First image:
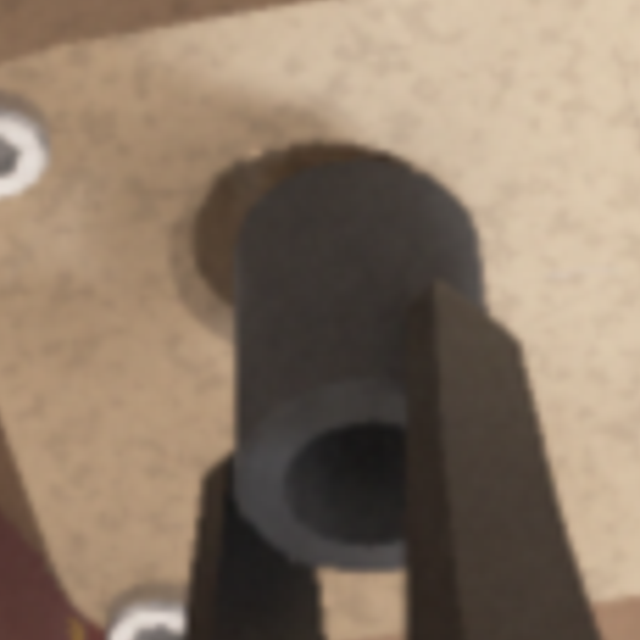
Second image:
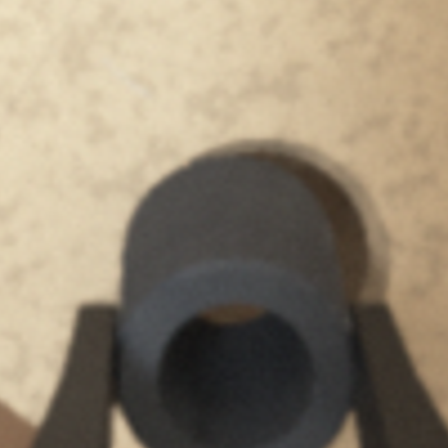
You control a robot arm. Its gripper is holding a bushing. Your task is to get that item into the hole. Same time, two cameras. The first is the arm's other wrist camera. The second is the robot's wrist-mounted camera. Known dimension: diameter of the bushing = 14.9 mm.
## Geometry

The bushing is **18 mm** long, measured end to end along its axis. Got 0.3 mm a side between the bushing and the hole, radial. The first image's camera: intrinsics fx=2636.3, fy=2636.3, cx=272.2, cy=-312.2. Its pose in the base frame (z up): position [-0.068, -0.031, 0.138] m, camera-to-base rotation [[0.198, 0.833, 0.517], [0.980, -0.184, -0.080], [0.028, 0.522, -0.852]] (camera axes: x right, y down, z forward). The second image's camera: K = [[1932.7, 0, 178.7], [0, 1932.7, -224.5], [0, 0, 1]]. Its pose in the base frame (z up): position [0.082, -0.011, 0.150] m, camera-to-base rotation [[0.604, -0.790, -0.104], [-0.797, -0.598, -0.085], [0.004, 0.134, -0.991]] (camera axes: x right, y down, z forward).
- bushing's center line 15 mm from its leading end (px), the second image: [234, 355]
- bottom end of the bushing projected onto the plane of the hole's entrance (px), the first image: [356, 240]
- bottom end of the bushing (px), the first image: [357, 255]
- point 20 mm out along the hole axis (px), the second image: [276, 391]
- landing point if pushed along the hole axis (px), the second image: [227, 250]

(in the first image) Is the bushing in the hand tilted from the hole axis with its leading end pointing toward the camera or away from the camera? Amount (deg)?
away, 1°
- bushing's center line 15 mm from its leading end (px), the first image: [368, 442]
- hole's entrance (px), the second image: [261, 263]
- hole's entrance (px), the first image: [318, 255]
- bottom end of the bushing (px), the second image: [228, 257]

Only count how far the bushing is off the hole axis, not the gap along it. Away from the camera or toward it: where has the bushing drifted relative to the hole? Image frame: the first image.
Toward it

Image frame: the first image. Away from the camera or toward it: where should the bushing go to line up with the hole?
Away from it
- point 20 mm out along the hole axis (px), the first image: [334, 514]
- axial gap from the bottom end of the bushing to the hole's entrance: 1.3 mm

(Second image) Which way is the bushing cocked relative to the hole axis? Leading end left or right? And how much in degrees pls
0°
